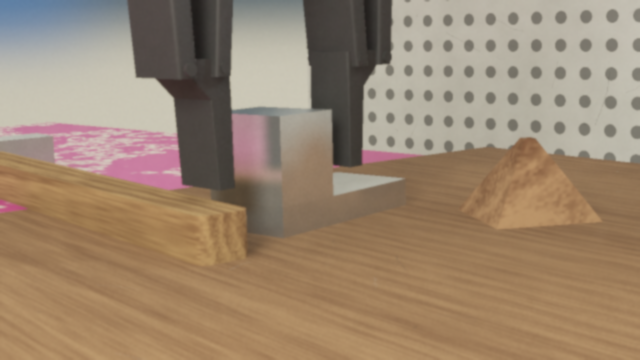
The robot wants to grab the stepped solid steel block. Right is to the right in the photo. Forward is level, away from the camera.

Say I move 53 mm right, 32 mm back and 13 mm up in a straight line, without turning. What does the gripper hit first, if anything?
Nothing
